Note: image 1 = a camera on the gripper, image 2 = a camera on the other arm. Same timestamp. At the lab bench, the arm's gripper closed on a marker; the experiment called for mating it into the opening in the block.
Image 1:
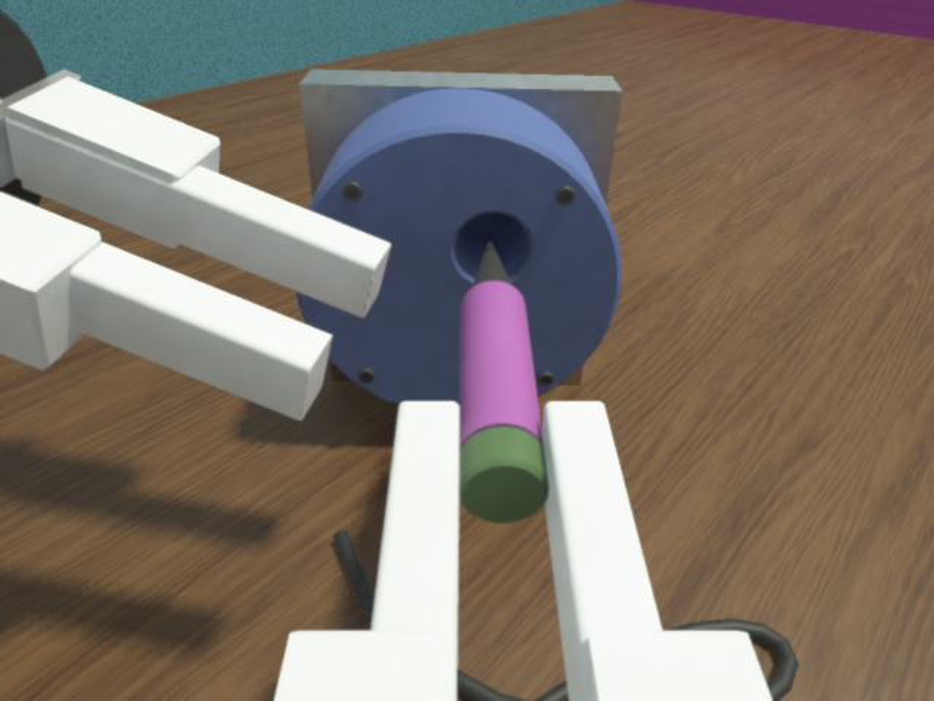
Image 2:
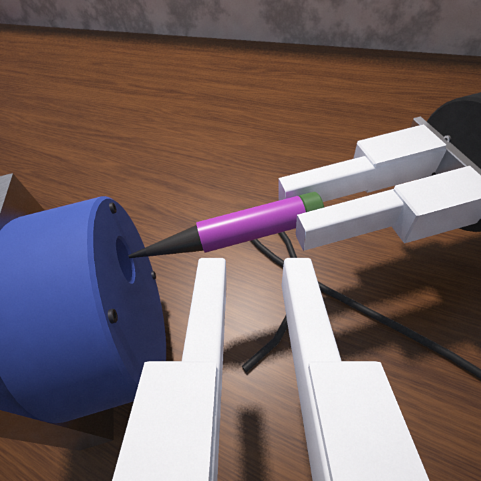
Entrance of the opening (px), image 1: [492, 250]
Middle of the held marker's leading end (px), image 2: [129, 256]
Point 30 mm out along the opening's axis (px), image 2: [176, 246]
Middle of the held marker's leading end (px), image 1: [489, 244]
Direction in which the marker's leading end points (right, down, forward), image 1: [0.00, -0.57, 0.82]
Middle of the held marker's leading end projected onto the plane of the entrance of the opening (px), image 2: [123, 258]
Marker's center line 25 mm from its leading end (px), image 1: [491, 280]
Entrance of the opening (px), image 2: [126, 259]
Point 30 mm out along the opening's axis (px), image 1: [495, 293]

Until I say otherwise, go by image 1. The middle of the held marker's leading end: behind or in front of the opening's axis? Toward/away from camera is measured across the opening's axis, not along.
In front

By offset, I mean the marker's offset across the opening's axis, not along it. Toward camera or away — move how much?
4 mm away from the camera.
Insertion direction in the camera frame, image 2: [-0.96, 0.26, -0.07]
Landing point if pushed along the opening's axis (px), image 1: [489, 240]

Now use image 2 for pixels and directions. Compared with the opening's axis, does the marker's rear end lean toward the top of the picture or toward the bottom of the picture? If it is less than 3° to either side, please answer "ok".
ok

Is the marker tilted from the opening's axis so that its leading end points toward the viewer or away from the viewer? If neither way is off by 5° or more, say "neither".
neither
